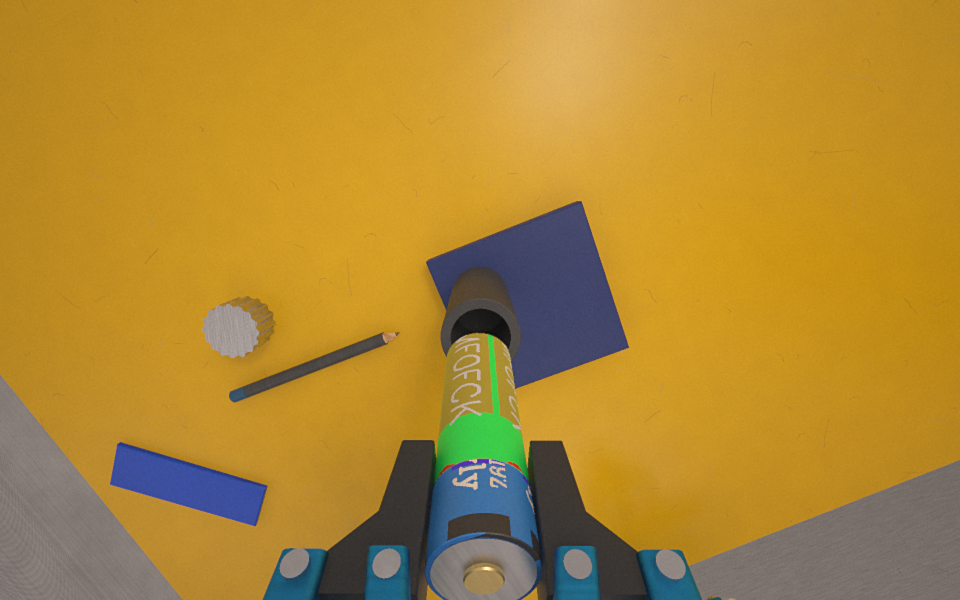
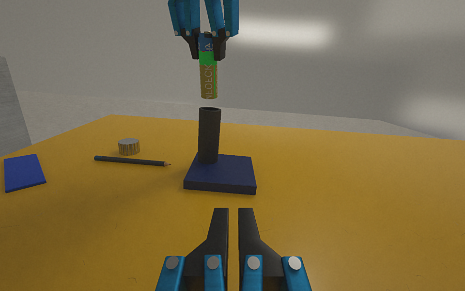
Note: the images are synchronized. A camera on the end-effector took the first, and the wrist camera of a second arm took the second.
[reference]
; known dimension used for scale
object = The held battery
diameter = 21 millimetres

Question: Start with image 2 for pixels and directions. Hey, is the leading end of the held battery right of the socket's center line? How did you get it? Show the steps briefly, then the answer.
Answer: Tip at (209, 96), socket at (210, 108)
Gap along the axis ≈ 15.5 mm
Pushed straight in, it lands at (208, 109)
Its miss has a component of 1.5 px left
Scale that way ≈ 0.77 px/mm
Offset = 1.5 / 0.77 = 1.9 mm
Final answer: no
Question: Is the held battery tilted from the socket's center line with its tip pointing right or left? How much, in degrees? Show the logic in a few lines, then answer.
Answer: Tip at (209, 96)
50 mm back along its center line: (208, 53)
If it were straight, that would be at (211, 53)
The difference has a component of 3.4 px left
At about 0.87 px/mm, that's 3.4 / 0.87 = 3.9 mm
Its tail end leans asin(3.9 / 50) = 4° that way, so its tip points right
Final answer: right, 4°
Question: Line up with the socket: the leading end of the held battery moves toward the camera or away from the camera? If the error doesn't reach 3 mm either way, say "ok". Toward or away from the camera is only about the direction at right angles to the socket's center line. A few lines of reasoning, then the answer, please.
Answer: Image 2: tip at (209, 96), socket at (210, 108)
Image 1: tip at (478, 360), socket at (480, 337)
Let g be the gap along the axis, d the offset away from image 2's camera, and s the offset to the right in image 2
s ≈ -2.0 mm
In image 2 it looks 14.9 mm out along the axis: 0.98 g + 0.18 d = 14.9
In image 1 it looks 7.4 mm out along the axis: 0.32 g - 0.85 d - 0.43 s = 7.4
Solving: g = 15.5 mm, d = -1.8 mm
Final answer: ok
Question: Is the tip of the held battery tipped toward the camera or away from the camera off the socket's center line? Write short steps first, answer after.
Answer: If it were straight, the held battery would be seen about 83° from end-on
It's seen about 73° from end-on
Its tail end leans 83 - 73 = 10° toward the camera, so its tip points away from the camera
Final answer: away
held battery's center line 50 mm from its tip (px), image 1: (481, 483)
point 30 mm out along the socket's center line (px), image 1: (481, 370)
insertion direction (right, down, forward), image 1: [0.00, -0.23, 0.97]
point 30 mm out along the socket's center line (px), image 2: (211, 85)
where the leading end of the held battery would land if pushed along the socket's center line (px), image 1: (478, 345)
